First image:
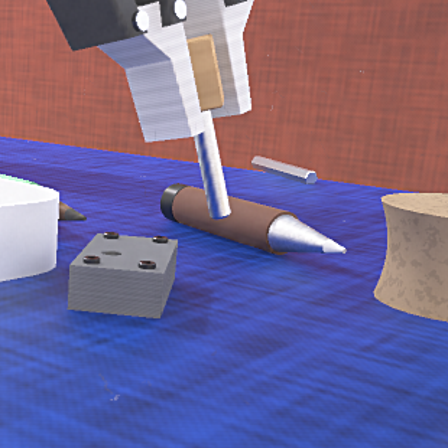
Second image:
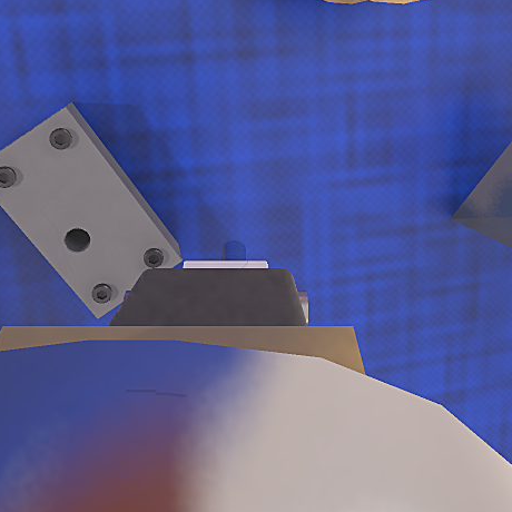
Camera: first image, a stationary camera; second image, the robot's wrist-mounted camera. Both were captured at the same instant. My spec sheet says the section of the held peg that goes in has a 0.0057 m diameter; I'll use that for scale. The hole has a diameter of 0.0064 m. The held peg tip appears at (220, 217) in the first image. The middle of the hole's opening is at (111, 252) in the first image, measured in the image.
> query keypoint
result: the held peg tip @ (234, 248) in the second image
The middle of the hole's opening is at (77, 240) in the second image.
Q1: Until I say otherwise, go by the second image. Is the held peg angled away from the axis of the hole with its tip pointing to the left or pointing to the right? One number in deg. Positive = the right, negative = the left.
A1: 11
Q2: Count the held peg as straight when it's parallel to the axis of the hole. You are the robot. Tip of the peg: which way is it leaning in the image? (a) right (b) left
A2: a
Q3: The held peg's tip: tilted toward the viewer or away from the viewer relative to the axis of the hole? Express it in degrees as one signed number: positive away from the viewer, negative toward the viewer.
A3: -13
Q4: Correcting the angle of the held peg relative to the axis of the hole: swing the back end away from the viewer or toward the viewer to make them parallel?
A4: Toward
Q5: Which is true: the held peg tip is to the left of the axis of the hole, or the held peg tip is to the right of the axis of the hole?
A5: Right
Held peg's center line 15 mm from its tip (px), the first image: (210, 164)
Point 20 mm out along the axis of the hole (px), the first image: (115, 188)
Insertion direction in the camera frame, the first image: [-0.04, 0.95, 0.30]
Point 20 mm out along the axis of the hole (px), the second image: (69, 270)
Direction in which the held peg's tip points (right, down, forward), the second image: [0.00, -0.46, 0.89]
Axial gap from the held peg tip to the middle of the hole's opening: 17.2 mm
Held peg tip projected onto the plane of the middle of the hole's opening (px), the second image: (223, 226)
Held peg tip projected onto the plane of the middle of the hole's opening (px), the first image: (214, 277)
